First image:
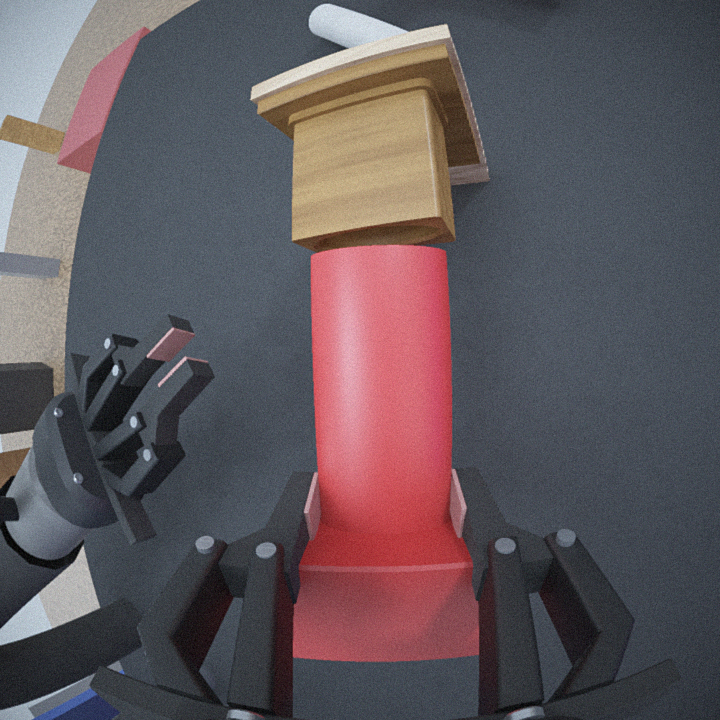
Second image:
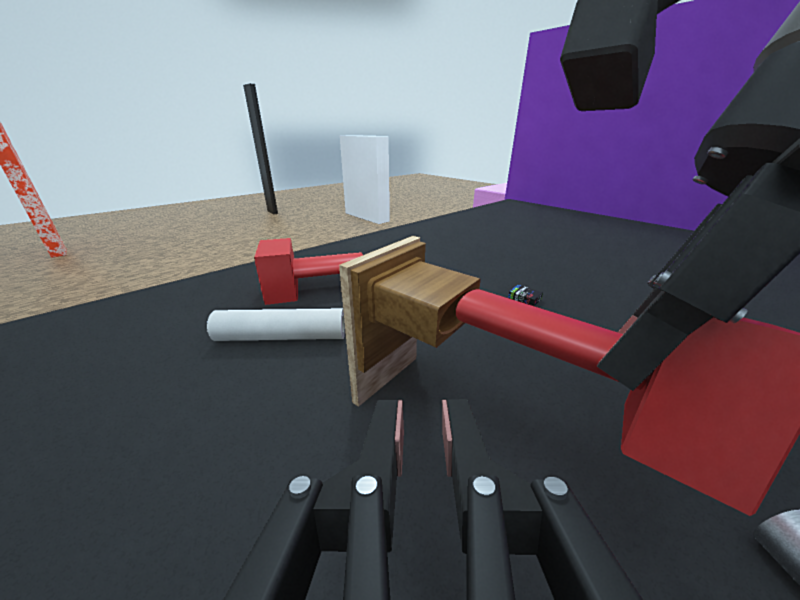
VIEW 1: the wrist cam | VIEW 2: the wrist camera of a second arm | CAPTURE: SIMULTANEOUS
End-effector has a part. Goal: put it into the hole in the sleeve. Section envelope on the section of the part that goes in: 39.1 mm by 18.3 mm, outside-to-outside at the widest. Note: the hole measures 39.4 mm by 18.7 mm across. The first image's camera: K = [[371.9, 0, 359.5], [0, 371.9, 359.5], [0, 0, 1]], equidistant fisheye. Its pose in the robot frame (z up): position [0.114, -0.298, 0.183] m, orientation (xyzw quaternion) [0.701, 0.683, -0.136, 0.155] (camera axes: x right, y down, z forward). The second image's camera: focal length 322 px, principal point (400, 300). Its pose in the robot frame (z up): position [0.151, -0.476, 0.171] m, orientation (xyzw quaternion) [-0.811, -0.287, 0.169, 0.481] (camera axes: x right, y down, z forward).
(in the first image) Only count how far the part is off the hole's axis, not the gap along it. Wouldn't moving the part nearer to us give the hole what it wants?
No

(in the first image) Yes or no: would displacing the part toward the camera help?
No

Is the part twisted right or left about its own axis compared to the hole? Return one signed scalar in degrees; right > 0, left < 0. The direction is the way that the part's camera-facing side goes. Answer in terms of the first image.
20

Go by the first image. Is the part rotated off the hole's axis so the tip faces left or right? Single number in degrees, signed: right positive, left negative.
0
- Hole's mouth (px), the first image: (375, 239)
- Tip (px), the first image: (378, 254)
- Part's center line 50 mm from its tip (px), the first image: (383, 429)
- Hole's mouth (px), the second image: (459, 311)
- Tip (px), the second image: (472, 305)
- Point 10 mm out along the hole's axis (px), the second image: (475, 317)
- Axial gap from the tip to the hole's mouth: 6.2 mm
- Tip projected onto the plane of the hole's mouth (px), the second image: (462, 302)
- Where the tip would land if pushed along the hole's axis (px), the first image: (377, 233)
